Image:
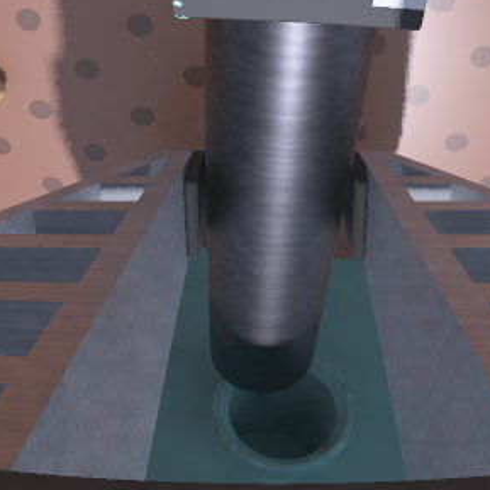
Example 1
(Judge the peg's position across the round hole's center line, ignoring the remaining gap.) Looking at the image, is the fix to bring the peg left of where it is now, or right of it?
The fix is to bring it right.

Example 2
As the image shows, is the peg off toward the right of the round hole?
No

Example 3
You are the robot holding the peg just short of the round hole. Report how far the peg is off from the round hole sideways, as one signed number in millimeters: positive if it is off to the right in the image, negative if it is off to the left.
-6.7 mm

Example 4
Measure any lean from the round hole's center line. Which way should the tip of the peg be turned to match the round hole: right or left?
Left

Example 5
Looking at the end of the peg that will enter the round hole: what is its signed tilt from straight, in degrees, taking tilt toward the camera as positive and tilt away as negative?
-4.4°

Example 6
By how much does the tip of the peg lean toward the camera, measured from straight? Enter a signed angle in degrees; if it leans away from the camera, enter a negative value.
-4.4°

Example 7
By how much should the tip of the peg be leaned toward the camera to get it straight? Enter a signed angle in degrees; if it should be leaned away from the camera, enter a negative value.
4.4°

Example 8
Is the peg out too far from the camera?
Yes
